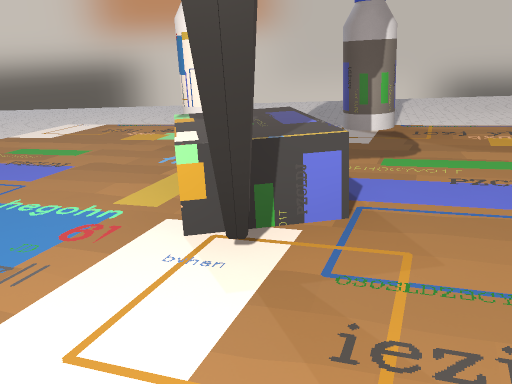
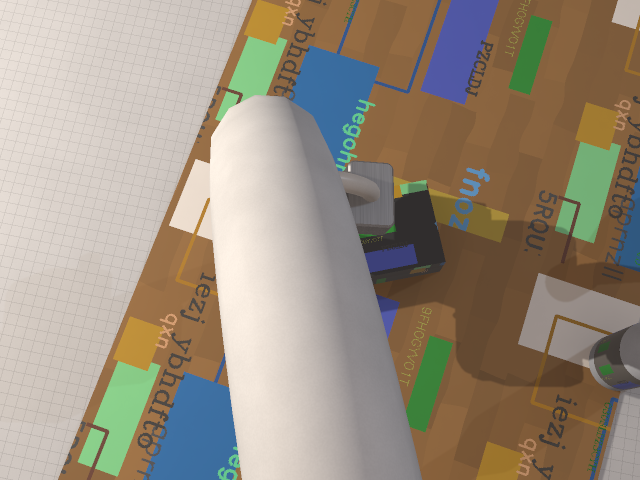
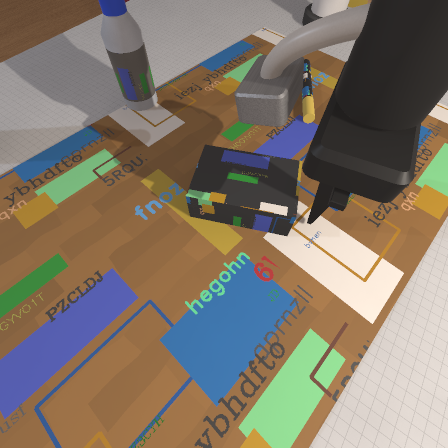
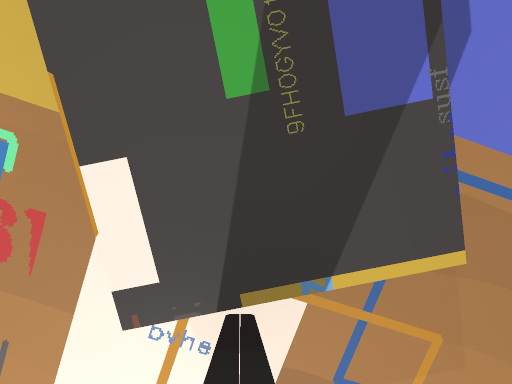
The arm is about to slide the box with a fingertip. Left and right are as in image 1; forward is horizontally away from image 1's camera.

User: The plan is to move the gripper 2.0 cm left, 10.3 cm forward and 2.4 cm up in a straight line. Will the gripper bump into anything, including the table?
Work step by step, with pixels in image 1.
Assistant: Path of the gripper's tip: [237, 237] to [207, 135]
Height above the table: 0.5 cm to 3.0 cm
After 1.5 cm, a finger hits the box at [211, 142].
Answer: Yes
